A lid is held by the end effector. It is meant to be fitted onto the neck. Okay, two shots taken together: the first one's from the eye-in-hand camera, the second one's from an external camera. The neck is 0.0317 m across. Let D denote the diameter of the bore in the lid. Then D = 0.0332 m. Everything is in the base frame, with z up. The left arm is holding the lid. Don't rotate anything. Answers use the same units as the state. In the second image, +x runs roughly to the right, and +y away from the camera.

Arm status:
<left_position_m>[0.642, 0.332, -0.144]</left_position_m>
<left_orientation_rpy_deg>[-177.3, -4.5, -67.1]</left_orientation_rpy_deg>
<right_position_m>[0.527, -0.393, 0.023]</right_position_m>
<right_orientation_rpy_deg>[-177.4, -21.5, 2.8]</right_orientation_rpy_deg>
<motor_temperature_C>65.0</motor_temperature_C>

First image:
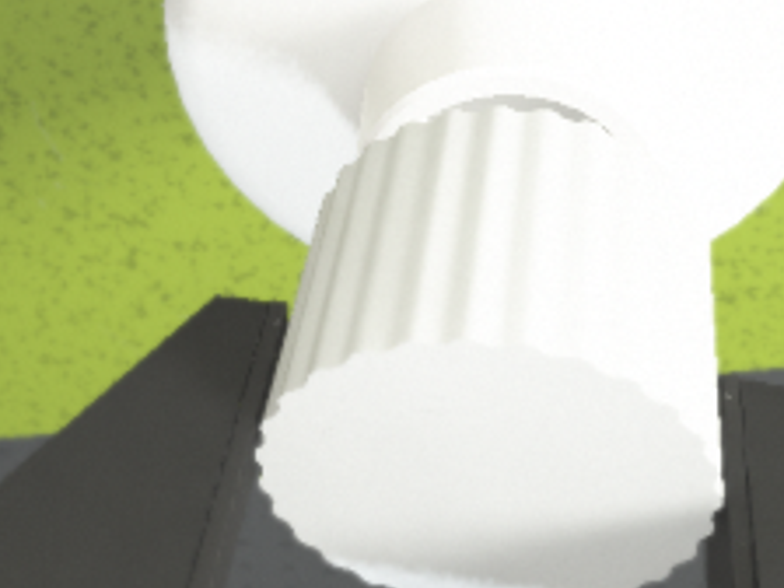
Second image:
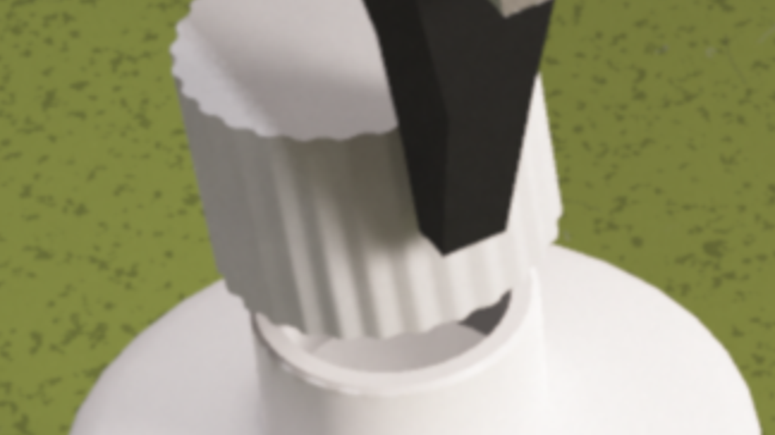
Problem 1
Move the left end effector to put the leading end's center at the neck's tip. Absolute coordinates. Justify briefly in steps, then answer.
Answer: Now at [0.642, 0.332, -0.144]
Move by [0.000, 0.000, -0.009]
x: 0.642 + 0.000 = 0.642
y: 0.332 + 0.000 = 0.332
z: -0.144 - 0.009 = -0.153
Final answer: [0.642, 0.332, -0.153]
